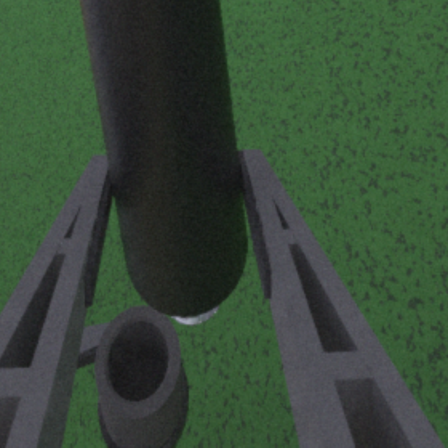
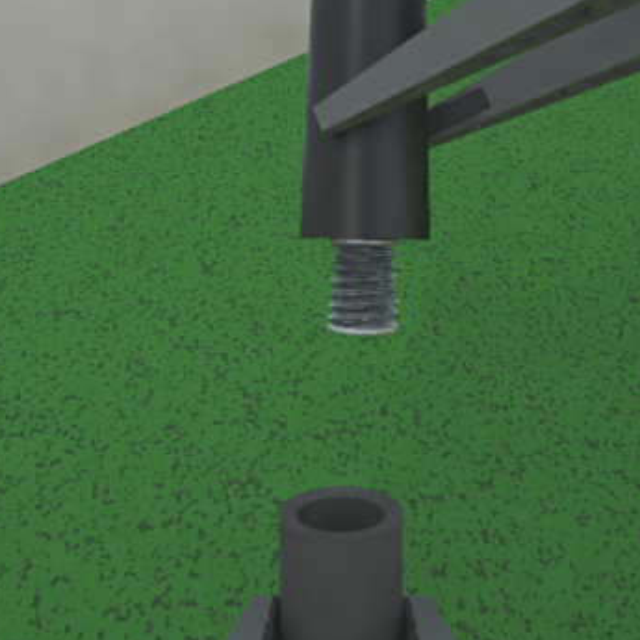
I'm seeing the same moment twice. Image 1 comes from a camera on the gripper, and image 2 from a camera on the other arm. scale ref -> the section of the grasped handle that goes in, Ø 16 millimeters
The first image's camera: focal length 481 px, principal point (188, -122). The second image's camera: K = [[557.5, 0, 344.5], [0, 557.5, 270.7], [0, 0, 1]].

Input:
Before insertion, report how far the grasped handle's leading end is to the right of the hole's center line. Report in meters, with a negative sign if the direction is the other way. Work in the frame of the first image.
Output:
0.0158

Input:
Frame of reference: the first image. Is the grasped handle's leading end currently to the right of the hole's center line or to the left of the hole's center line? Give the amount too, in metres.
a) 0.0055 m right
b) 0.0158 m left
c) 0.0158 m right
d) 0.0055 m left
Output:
c

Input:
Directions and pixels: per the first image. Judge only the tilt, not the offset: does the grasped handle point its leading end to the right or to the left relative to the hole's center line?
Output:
Right

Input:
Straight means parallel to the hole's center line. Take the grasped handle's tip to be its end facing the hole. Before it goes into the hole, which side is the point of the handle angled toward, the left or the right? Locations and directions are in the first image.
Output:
It's angled toward the right.

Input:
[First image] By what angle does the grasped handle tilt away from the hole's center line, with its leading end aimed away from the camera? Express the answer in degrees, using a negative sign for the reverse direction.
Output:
1.3

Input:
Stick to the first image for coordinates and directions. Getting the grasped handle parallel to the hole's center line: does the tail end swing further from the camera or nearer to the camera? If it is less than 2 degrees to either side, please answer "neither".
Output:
neither
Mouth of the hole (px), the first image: (138, 357)
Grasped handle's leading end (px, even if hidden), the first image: (192, 286)
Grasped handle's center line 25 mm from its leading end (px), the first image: (184, 227)
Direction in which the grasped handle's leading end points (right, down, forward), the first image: [0.08, 0.90, 0.43]
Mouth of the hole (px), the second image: (341, 509)
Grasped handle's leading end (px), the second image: (362, 329)
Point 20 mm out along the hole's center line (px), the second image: (341, 404)
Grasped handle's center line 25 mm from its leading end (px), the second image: (364, 214)
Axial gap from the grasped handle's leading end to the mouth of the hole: 0.0327 m
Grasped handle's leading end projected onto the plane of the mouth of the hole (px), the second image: (362, 480)
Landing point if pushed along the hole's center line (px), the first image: (196, 355)
